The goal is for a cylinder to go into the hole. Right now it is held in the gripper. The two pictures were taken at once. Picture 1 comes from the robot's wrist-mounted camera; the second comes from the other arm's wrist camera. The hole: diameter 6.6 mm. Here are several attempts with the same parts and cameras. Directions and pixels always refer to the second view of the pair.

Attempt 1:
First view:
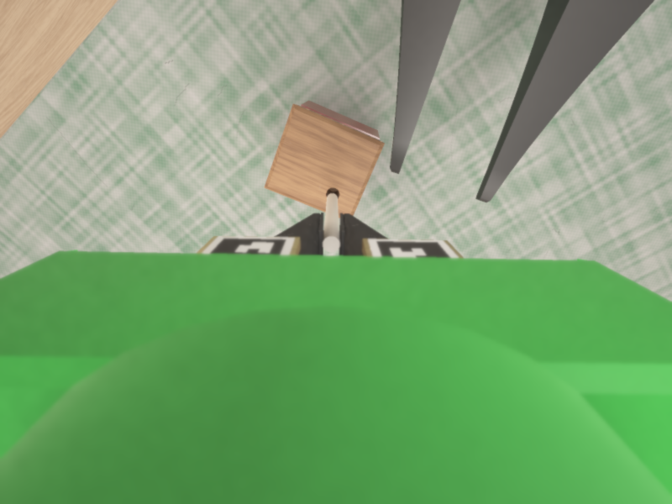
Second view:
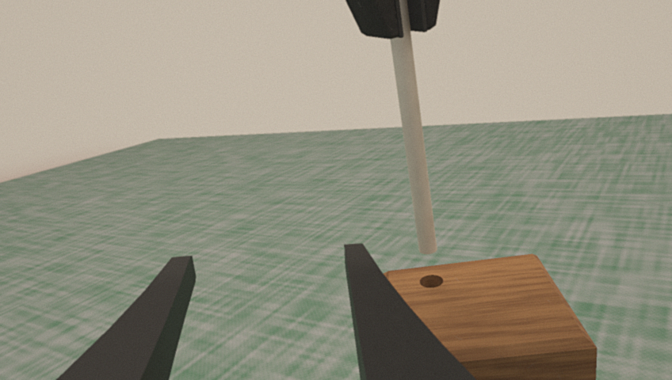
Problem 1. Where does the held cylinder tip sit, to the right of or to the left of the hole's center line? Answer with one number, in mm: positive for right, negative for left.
0
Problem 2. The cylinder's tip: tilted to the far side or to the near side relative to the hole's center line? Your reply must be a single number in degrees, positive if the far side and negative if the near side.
+1
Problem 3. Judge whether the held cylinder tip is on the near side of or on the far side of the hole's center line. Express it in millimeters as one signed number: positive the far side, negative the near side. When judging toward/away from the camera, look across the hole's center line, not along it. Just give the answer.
0
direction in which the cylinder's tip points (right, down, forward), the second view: [0.18, 0.91, 0.38]

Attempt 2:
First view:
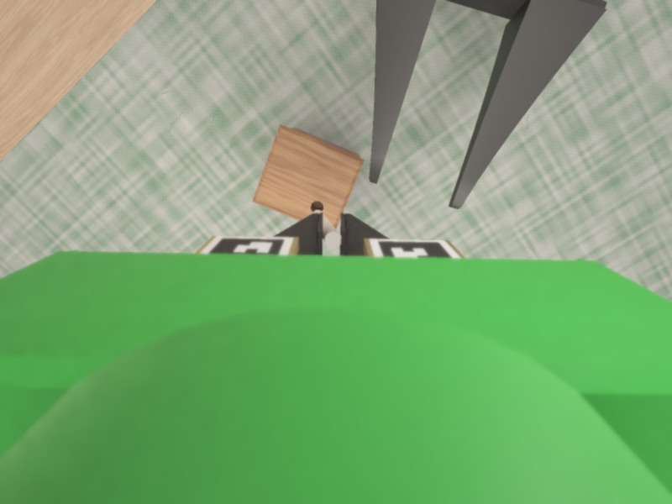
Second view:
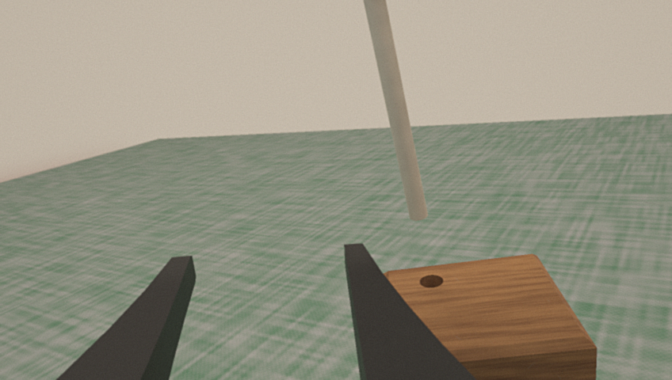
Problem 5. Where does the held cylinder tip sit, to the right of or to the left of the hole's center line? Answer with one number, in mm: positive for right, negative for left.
-2
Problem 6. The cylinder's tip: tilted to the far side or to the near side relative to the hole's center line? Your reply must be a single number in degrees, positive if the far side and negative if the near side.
+4
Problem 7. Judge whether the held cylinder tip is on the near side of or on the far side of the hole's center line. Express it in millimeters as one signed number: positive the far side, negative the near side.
+1
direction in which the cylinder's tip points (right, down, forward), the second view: [0.24, 0.87, 0.42]

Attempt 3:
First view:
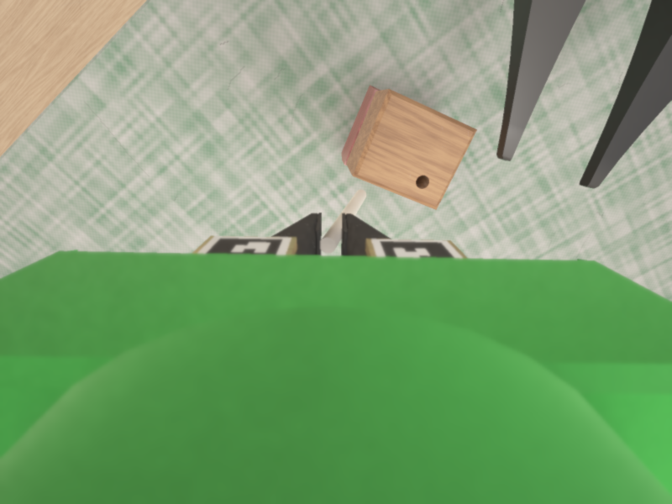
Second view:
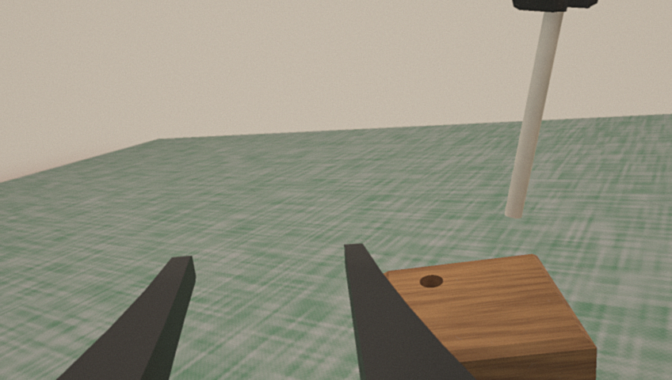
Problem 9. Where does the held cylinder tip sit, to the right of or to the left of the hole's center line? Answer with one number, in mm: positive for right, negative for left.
+24
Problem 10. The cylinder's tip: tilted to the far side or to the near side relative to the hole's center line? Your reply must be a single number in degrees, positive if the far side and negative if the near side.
-8
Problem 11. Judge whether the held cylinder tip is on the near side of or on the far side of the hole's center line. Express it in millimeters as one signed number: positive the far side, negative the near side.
+19
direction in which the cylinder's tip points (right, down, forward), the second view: [-0.09, 0.95, 0.29]
